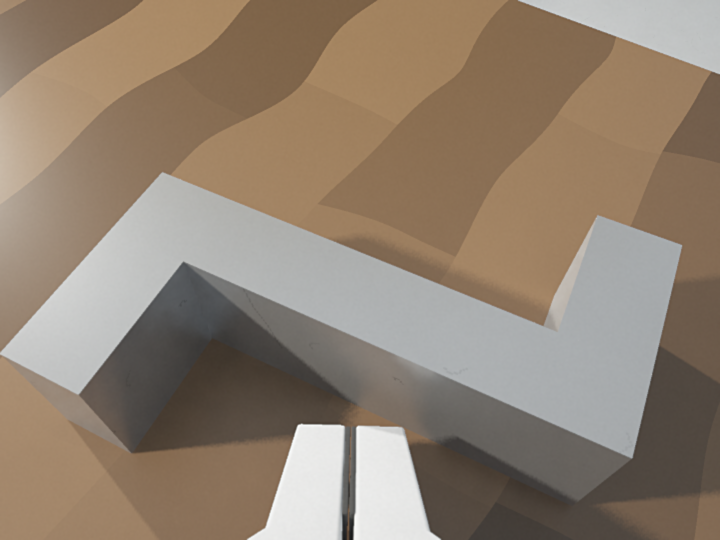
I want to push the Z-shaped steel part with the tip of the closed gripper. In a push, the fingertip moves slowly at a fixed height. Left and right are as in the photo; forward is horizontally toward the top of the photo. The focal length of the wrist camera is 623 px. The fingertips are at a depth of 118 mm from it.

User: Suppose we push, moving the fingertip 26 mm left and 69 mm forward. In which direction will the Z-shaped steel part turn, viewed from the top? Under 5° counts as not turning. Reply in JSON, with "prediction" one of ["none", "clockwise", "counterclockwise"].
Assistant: {"prediction": "clockwise"}

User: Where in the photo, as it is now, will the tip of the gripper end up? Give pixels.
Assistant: (249, 183)
